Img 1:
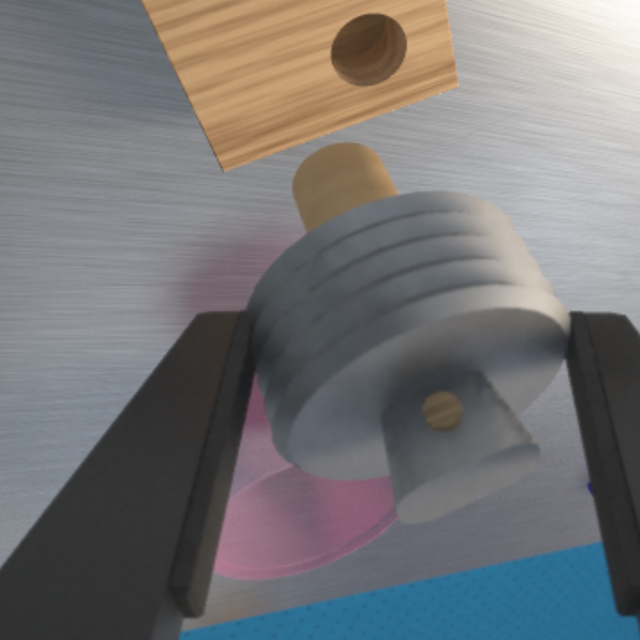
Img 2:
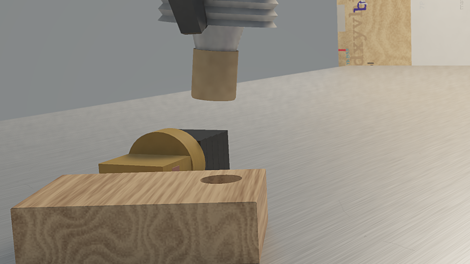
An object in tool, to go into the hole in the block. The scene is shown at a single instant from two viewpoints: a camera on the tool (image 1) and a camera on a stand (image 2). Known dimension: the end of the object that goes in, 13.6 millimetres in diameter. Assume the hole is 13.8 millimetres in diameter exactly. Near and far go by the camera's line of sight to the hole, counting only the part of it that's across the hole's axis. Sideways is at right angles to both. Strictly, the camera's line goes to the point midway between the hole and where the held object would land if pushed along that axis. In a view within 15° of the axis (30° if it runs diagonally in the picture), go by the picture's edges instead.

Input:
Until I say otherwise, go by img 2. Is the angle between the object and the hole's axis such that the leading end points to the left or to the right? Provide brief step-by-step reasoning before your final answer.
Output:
Leading end at (213, 98)
20 mm back along its center line: (216, 31)
If it were straight, that would be at (209, 31)
The difference has a component of 7.1 px to the right
At about 3.36 px/mm, that's 7.1 / 3.36 = 2.1 mm
Its tail end leans asin(2.1 / 20) = 6° that way, so its leading end points to the left
=> Left
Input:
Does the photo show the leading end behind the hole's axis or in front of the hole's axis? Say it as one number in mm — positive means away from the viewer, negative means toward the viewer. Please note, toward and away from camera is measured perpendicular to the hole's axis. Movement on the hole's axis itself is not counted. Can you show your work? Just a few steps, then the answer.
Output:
Img 2: leading end at (213, 98), hole at (221, 179)
Img 1: leading end at (337, 177), hole at (369, 51)
Let g be the gap along the axis, d the offset away from img 2's camera, and s the offset to the right in img 2
s ≈ -1.0 mm
In img 2 it looks 24.5 mm out along the axis: 0.98 g + 0.21 d = 24.5
In img 1 it looks -13.9 mm across the axis (right is positive): 0.98 d - 0.18 s = -13.9
Solving: g = 28.1 mm, d = -14.4 mm
=> -14.4
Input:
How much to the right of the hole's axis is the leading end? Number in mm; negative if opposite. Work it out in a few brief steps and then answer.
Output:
Leading end at (213, 98), hole at (221, 179)
Gap along the axis ≈ 28.1 mm
Pushed straight in, it lands at (218, 189)
Its miss has a component of 3.1 px to the left
Scale that way ≈ 3.16 px/mm
Offset = 3.1 / 3.16 = 1.0 mm
=> -1.0
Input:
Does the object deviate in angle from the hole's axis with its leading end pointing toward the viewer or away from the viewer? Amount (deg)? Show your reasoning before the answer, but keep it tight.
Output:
If it were straight, the object would be seen about 84° from end-on
It's seen about 83° from end-on
Its tail end leans 84 - 83 = 1° toward the viewer, so its leading end points away from the viewer
=> Away, 1°
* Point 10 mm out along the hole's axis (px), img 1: (388, 78)
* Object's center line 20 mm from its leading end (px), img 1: (382, 282)
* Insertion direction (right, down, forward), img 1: [-0.36, -0.62, 0.70]
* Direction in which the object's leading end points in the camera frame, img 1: [-0.36, -0.69, 0.62]
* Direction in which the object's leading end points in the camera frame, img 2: [-0.06, 0.98, 0.17]
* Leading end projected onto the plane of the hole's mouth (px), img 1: (292, 82)
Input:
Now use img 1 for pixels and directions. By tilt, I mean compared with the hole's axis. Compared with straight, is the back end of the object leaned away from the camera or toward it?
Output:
Away from the camera
